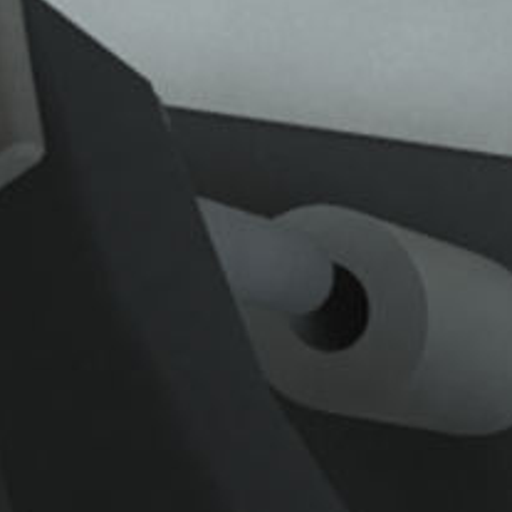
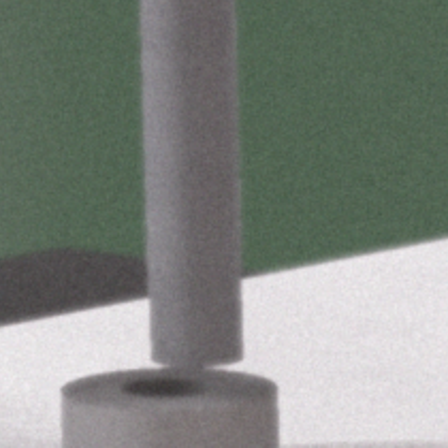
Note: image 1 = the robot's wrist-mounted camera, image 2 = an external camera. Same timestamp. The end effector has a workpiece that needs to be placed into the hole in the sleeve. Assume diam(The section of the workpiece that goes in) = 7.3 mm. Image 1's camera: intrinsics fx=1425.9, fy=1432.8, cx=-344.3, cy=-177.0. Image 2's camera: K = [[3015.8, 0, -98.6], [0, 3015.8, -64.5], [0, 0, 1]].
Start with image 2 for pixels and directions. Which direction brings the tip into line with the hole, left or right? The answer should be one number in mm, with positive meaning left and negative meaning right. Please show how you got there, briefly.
Tip at (197, 358), hole at (168, 388)
Gap along the axis ≈ 2.7 mm
Pushed straight in, it lands at (198, 392)
Its miss has a component of 29.2 px right
Scale that way ≈ 12.86 px/mm
Offset = 29.2 / 12.86 = 2.3 mm
Answer: 2.3
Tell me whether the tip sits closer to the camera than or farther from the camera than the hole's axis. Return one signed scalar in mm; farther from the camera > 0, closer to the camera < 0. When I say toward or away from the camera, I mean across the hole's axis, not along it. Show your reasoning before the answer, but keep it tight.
Image 2: tip at (197, 358), hole at (168, 388)
Image 1: tip at (291, 271), hole at (325, 305)
Let g be the gap along the axis, d the offset away from image 2's camera, and s the offset to the right in image 2
s ≈ 2.3 mm
In image 2 it looks 2.2 mm out along the axis: 0.98 g + 0.2 d = 2.2
In image 1 it looks -2.1 mm across the axis (down is positive): 0.99 d - 0.11 s = -2.1
Solving: g = 2.6 mm, d = -1.9 mm
Answer: -1.9
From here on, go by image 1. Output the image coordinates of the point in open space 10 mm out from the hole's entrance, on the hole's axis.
(266, 290)
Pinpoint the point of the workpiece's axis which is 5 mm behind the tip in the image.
(262, 262)
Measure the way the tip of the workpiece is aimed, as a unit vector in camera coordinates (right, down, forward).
[0.76, 0.32, 0.57]
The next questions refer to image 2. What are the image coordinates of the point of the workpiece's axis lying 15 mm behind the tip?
(191, 166)
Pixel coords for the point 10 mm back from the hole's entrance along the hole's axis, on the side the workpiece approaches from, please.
(165, 261)
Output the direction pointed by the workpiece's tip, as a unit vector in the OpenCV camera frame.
[0.03, 1.00, 0.05]
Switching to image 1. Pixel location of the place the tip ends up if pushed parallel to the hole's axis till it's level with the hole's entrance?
(306, 275)
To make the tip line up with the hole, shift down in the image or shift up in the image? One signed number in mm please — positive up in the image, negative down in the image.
-2.1
